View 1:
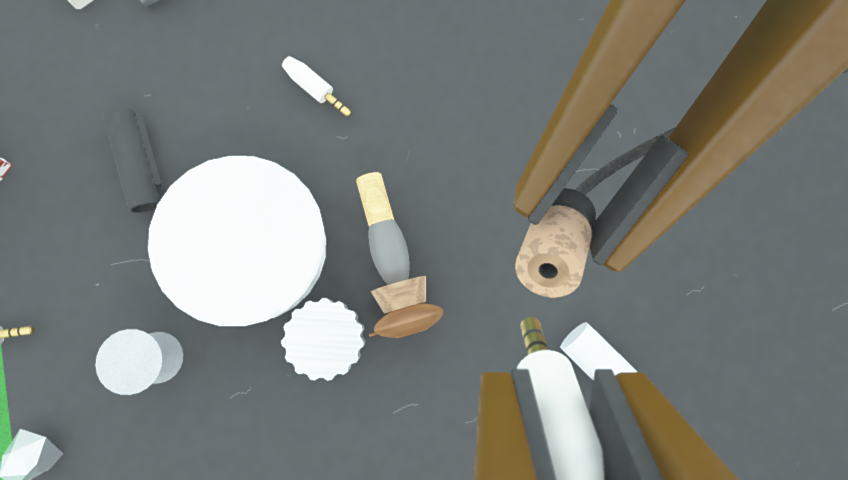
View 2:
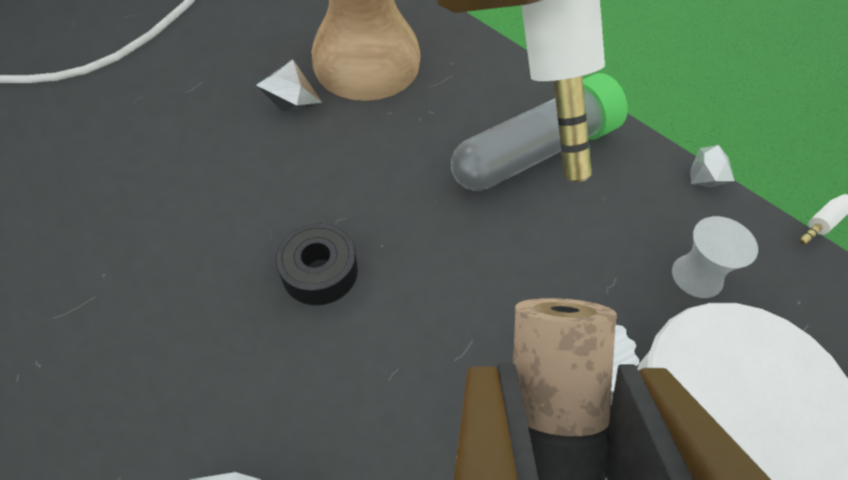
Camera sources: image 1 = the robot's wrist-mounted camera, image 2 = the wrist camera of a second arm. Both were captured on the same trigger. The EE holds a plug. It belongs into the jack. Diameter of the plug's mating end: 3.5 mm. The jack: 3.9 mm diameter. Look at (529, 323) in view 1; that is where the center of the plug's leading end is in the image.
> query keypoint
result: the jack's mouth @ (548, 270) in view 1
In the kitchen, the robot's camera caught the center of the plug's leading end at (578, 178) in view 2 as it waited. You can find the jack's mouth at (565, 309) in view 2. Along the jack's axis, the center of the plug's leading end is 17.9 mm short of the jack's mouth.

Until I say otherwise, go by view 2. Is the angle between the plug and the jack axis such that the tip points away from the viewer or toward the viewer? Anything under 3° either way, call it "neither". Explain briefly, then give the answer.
If it were straight, the plug would be seen about 89° from end-on
It's seen about 69° from end-on
Its tail end leans 89 - 69 = 20° toward the viewer, so its tip points away from the viewer
=> Away
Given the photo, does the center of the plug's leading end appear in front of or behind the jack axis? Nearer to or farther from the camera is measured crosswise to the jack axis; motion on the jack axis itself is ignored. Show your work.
View 2: tip at (578, 178), jack at (565, 309)
View 1: tip at (529, 323), jack at (548, 270)
Let g be the gap along the axis, d the offset away from view 2's camera, and s the offset to the right in view 2
s ≈ 0.8 mm
In view 2 it looks 17.2 mm out along the axis: 0.97 g + 0.23 d = 17.2
In view 1 it looks -0.2 mm across the axis (right is positive): -0.54 d - 0.84 s = -0.2
Solving: g = 17.9 mm, d = -0.9 mm
=> In front
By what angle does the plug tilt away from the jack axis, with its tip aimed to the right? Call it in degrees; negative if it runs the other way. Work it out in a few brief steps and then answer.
Tip at (578, 178)
20 mm back along its center line: (561, 19)
If it were straight, that would be at (586, 20)
The difference has a component of 24.4 px to the left
At about 8.47 px/mm, that's 24.4 / 8.47 = 2.9 mm
Its tail end leans asin(2.9 / 20) = 8° that way, so its tip points to the right
=> 8
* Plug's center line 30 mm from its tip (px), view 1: (566, 452)
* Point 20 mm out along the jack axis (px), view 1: (527, 336)
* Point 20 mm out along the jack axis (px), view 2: (572, 162)
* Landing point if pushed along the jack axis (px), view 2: (570, 311)
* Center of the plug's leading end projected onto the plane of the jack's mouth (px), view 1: (548, 266)
